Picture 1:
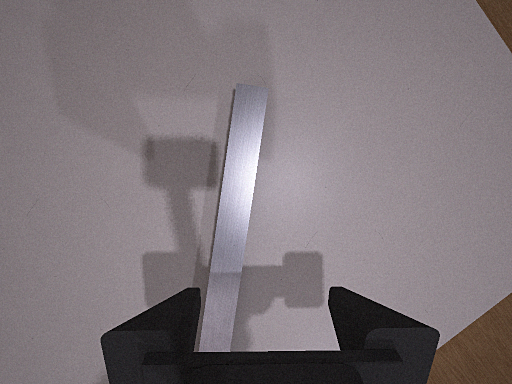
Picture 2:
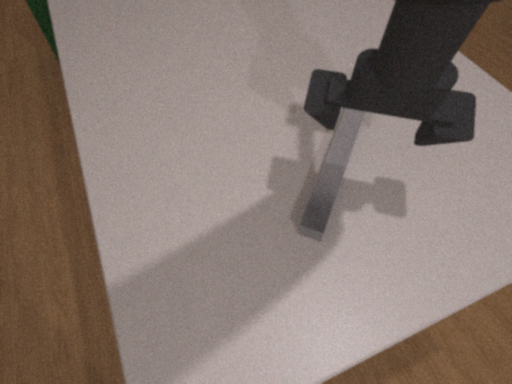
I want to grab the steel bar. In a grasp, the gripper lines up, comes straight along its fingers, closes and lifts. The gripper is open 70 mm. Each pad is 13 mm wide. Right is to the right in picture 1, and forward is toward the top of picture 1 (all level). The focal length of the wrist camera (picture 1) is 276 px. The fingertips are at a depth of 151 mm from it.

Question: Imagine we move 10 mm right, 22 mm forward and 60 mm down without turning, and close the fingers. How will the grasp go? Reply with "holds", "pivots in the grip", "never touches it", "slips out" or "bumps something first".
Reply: bumps something first

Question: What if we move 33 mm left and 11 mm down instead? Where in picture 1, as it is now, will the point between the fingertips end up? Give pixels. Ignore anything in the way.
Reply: [208, 288]

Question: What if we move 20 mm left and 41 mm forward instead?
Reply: [228, 222]

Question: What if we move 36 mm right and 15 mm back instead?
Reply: [330, 322]

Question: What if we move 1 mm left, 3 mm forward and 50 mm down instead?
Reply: [259, 262]

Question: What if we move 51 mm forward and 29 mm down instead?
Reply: [262, 199]

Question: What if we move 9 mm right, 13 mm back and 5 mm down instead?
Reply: [280, 315]

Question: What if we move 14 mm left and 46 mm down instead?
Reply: [241, 268]

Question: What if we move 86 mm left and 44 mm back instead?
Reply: [108, 376]
